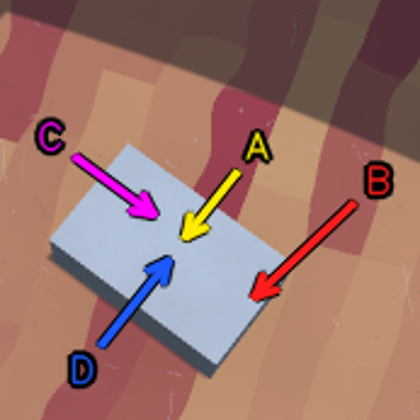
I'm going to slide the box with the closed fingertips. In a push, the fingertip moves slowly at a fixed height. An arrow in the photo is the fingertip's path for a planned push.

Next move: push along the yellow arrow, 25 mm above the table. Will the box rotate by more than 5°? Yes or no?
No

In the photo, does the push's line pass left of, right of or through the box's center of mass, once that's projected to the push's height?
Through it

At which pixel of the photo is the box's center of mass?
(169, 262)

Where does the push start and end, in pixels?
From (236, 172) to (185, 236)
